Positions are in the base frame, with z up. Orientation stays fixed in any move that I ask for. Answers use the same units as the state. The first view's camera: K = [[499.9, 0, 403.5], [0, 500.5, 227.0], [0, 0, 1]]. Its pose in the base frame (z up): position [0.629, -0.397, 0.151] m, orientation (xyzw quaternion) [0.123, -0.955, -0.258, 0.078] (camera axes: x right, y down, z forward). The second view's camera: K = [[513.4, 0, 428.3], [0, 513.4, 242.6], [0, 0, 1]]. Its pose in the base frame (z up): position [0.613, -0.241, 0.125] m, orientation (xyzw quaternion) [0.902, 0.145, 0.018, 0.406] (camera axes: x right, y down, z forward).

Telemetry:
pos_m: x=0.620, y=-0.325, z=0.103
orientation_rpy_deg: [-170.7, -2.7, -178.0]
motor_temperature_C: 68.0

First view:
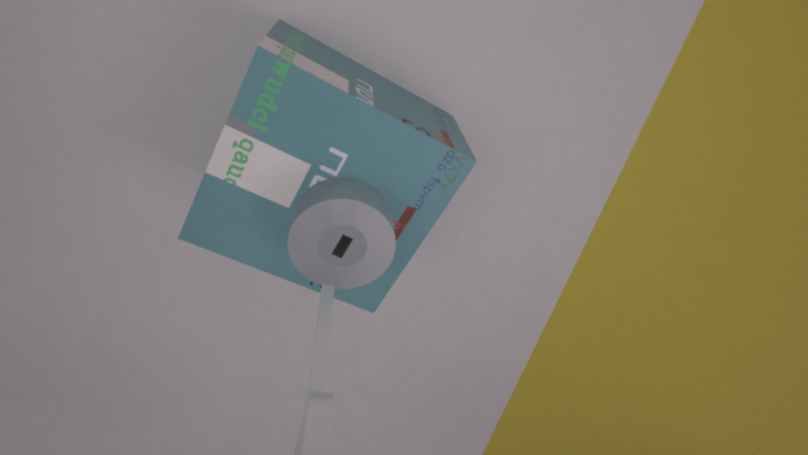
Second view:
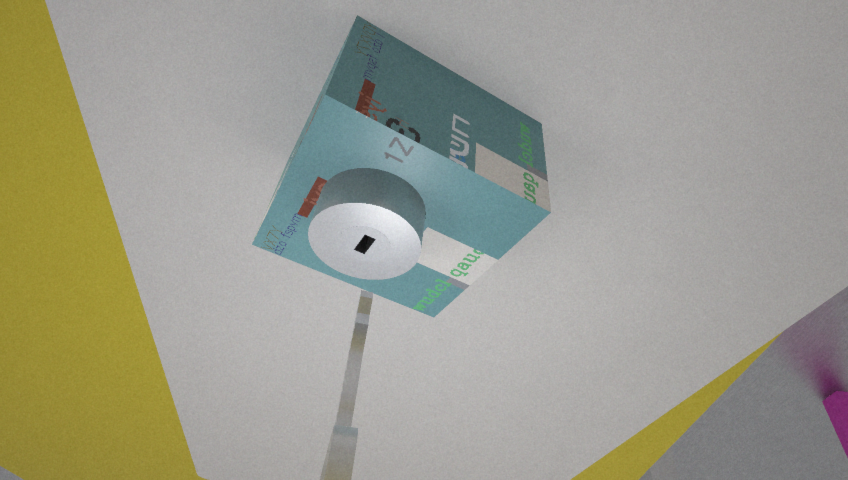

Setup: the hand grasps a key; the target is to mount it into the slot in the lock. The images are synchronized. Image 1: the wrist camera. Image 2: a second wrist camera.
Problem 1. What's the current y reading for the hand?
-0.325
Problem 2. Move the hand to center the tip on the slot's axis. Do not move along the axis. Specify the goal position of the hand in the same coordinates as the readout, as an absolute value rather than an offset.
x=0.617, y=-0.327, z=0.103
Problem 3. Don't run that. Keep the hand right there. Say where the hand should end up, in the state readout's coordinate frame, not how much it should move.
x=0.620, y=-0.325, z=0.103
